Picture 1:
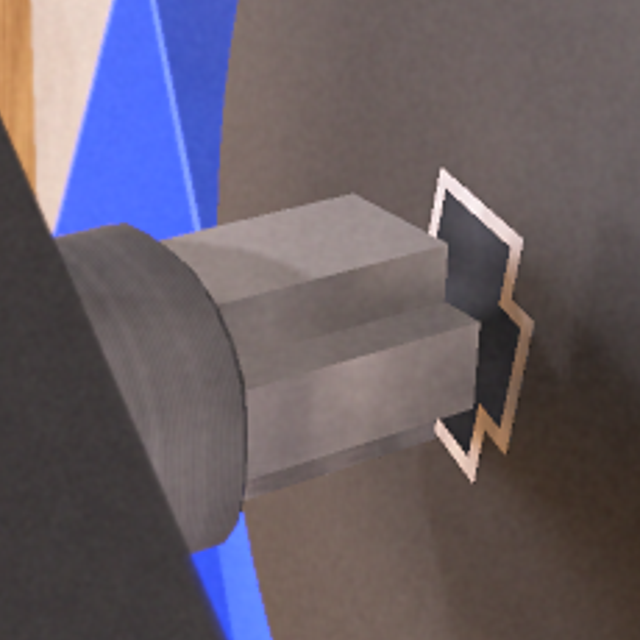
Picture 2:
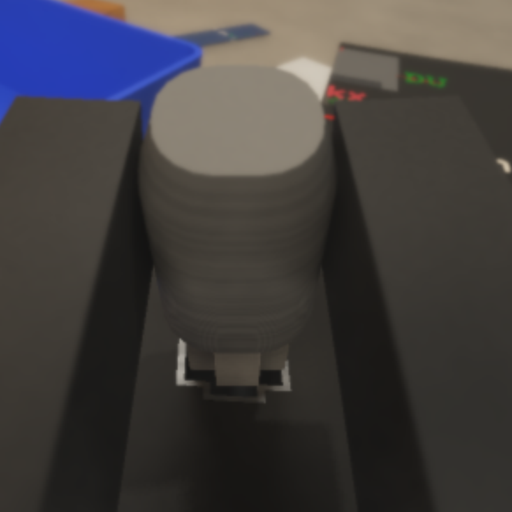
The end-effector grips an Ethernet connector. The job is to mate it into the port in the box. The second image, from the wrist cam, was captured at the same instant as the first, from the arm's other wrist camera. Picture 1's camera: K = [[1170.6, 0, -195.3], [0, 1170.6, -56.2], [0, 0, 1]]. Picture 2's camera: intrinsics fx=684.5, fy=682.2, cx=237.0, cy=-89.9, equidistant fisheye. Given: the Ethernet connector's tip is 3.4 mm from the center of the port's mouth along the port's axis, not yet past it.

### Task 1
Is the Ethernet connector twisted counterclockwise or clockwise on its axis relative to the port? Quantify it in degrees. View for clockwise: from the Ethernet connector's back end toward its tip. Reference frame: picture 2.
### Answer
0.0°
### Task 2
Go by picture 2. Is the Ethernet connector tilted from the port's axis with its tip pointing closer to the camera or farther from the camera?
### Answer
Farther
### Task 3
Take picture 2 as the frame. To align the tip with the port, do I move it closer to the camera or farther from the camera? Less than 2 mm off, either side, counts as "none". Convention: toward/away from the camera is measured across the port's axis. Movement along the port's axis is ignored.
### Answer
none
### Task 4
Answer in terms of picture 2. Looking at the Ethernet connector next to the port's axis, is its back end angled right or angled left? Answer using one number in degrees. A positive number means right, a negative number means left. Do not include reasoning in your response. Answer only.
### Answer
-3.6
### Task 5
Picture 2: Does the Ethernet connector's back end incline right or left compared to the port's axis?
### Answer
Left
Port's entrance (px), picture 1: x=457, y=318
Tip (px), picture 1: x=396, y=311
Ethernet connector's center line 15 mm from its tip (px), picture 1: x=165, y=376
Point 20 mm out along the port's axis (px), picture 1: x=94, y=287
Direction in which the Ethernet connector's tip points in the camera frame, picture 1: [0.95, -0.13, 0.29]
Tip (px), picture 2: x=237, y=347
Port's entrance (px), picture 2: x=233, y=363
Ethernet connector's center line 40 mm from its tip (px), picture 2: x=237, y=167
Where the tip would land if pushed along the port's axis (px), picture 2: x=234, y=364
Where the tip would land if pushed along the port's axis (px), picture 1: x=458, y=317
